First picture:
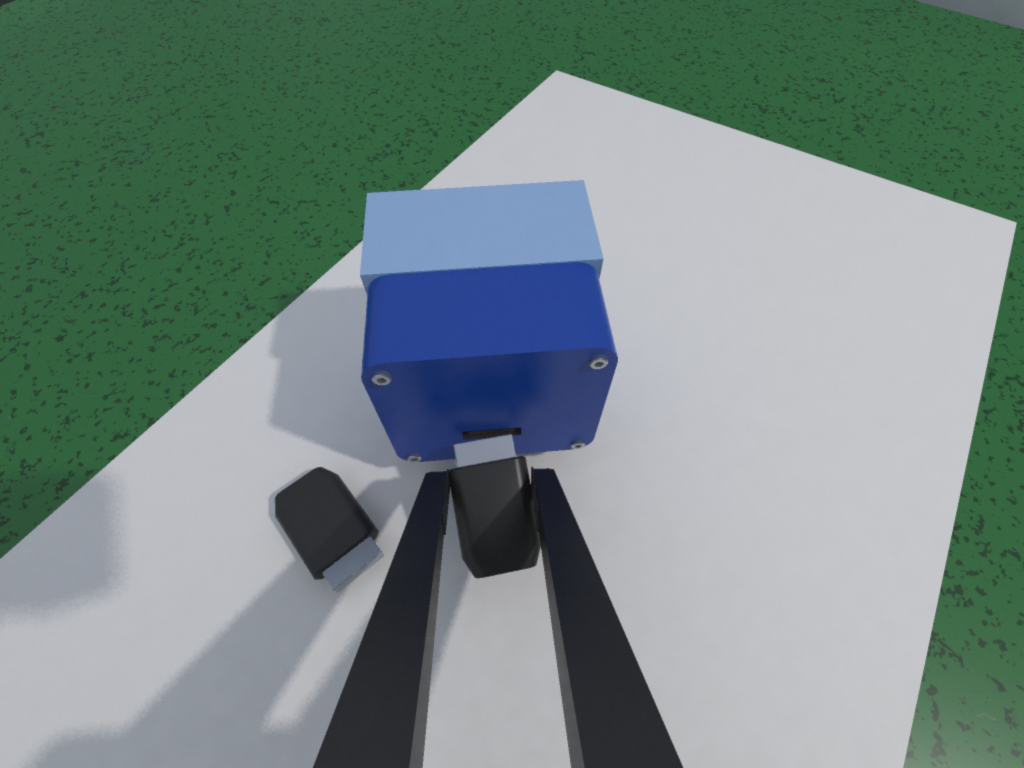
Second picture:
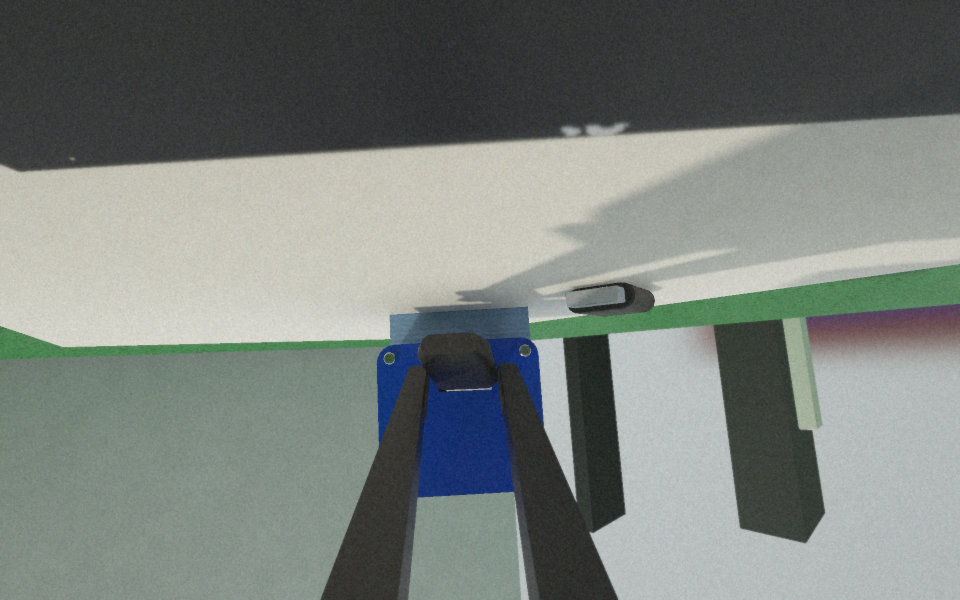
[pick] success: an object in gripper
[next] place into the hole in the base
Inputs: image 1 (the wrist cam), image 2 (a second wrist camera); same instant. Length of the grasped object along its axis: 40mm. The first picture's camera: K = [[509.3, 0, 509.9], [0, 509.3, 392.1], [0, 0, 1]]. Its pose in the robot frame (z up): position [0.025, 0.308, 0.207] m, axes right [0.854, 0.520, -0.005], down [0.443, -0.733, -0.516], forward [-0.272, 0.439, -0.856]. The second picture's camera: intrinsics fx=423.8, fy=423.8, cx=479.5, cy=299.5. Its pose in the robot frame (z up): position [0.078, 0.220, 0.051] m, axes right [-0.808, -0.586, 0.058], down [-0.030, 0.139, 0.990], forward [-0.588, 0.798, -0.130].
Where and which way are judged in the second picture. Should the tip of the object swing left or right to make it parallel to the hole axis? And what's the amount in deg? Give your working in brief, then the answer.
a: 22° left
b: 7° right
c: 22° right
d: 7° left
Tip at [469, 384]
30 mm back along its center line: [455, 355]
If it were straight, that would be at [466, 390]
The difference has a component of 10.9 px left
At about 2.98 px/mm, that's 10.9 / 2.98 = 3.7 mm
Its back end leans asin(3.7 / 30) = 7° that way, so its tip points right
So: d

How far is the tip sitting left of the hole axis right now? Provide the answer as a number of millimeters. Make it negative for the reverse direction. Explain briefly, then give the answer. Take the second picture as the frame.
Tip at [469, 384], hole at [461, 384]
Gap along the axis ≈ 2.0 mm
Pushed straight in, it lands at [469, 383]
Its miss has a component of 7.6 px right
Scale that way ≈ 2.47 px/mm
Offset = 7.6 / 2.47 = 3.1 mm
So: -3.1

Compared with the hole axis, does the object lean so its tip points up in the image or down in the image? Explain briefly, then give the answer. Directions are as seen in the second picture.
Tip at [469, 384]
30 mm back along its center line: [455, 355]
If it were straight, that would be at [466, 390]
The difference has a component of 34.2 px up in the image
At about 3.03 px/mm, that's 34.2 / 3.03 = 11.3 mm
Its back end leans asin(11.3 / 30) = 22° that way, so its tip points down in the image
So: Down

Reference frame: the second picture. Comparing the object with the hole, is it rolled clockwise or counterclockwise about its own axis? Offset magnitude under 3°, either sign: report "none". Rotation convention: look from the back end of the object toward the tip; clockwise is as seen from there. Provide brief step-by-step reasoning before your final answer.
Across its tip, its midline runs from [446, 385] to [491, 383]
Matched to the hole, that would run from [446, 385] to [491, 382]
So it's rolled about 2° clockwise
So: none

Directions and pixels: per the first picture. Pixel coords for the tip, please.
[482, 439]

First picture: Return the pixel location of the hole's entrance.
[492, 433]

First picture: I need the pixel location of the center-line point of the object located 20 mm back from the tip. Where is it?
[493, 503]

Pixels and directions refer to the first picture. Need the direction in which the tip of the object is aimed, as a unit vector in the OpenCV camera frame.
[-0.18, -0.97, 0.14]

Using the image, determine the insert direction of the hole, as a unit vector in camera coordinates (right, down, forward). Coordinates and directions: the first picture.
[-0.09, -0.85, 0.51]

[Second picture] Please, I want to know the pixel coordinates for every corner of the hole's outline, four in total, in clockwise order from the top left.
[438, 378], [484, 375], [485, 389], [438, 392]

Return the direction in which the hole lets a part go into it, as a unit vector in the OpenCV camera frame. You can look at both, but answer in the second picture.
[0.01, 0.13, 0.99]

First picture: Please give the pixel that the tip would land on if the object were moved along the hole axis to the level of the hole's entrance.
[482, 434]

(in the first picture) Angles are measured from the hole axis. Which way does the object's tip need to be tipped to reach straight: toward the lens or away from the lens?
Away from the lens, by 23°.
